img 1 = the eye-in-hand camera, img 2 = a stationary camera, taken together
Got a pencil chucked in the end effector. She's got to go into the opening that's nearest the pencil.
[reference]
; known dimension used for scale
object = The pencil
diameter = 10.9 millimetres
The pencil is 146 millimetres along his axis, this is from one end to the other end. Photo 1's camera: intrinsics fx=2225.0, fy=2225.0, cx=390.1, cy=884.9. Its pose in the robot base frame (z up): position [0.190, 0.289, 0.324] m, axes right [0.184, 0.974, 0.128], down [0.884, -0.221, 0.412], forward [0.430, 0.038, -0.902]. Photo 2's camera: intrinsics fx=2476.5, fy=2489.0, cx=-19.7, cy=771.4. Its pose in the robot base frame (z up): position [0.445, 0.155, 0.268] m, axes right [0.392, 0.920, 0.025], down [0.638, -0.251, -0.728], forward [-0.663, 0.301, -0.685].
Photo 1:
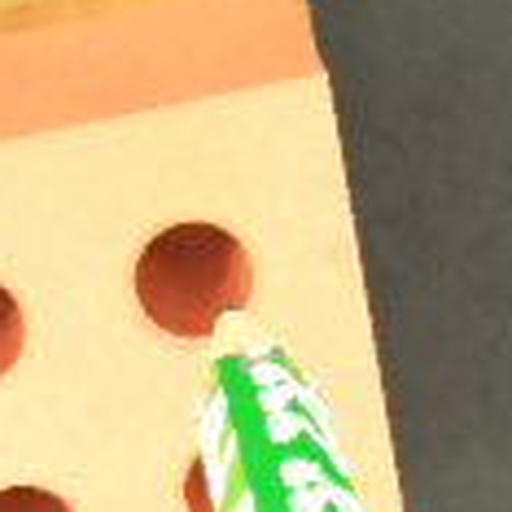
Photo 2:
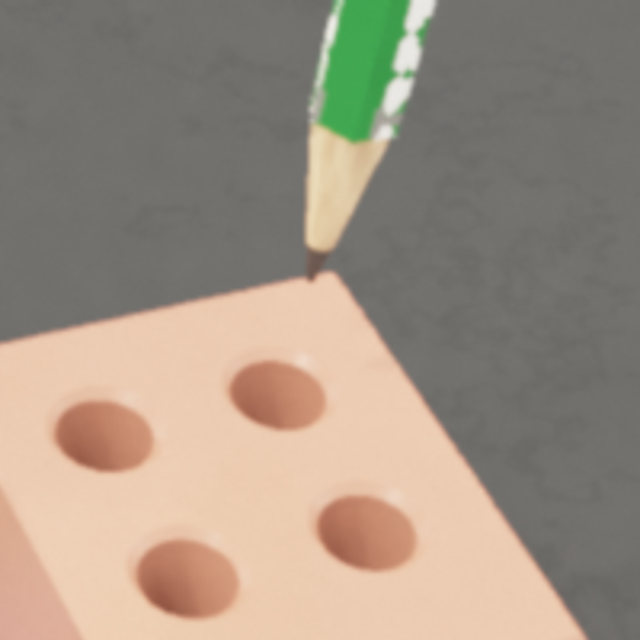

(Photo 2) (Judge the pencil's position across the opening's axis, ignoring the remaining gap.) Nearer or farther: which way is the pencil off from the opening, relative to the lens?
Farther

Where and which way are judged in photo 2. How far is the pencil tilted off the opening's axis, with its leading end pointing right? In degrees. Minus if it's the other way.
0.2
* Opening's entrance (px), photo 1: (195, 284)
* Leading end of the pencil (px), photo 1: (227, 304)
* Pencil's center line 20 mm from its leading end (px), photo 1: (250, 384)
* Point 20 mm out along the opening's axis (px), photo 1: (214, 360)
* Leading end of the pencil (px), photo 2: (310, 280)
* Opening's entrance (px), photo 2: (280, 388)
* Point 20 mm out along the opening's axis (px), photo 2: (313, 263)
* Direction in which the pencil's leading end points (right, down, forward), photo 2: [-0.10, 0.61, 0.79]
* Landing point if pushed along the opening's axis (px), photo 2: (286, 368)
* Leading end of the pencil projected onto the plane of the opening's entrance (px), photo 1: (212, 252)
